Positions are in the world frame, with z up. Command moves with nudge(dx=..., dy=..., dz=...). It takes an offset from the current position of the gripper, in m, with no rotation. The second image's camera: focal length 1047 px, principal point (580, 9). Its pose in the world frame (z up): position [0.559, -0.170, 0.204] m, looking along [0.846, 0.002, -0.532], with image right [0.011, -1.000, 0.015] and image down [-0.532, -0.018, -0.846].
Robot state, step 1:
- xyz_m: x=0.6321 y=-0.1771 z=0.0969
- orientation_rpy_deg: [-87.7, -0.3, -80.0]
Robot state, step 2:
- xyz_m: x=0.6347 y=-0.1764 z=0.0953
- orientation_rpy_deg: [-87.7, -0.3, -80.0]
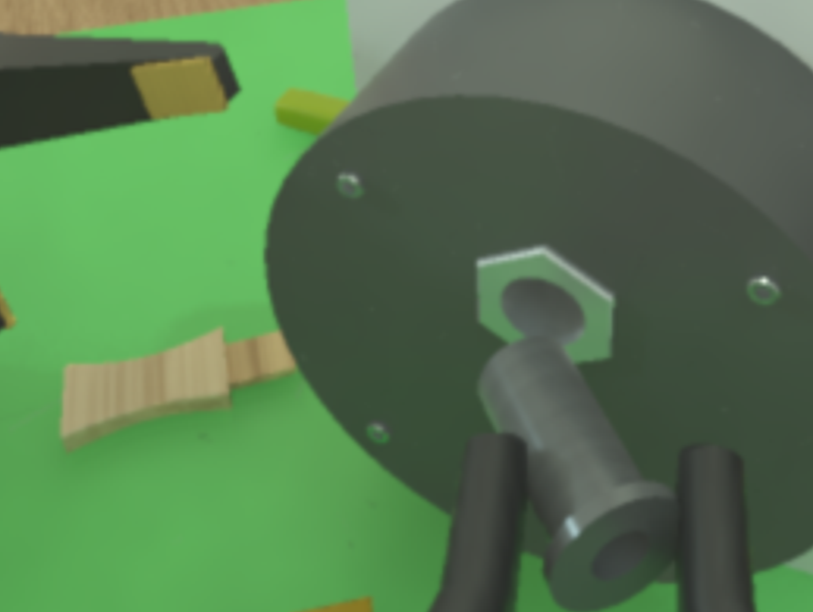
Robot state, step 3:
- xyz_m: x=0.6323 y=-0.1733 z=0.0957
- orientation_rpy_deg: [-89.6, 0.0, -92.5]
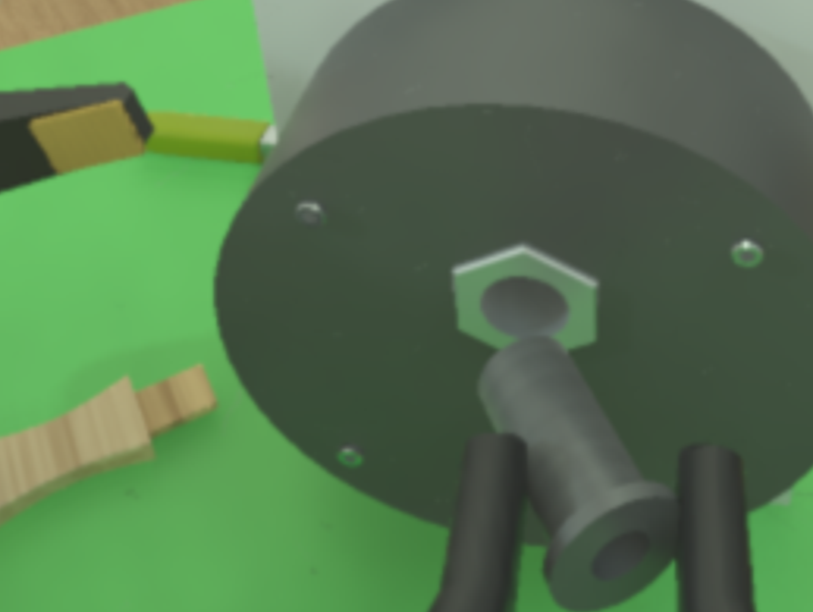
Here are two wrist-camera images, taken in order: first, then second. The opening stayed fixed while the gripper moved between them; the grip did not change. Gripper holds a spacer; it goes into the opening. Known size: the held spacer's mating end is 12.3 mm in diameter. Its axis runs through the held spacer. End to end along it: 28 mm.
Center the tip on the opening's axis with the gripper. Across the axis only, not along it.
nudge(dx=0.0002, dy=0.0016, dz=-0.0007)
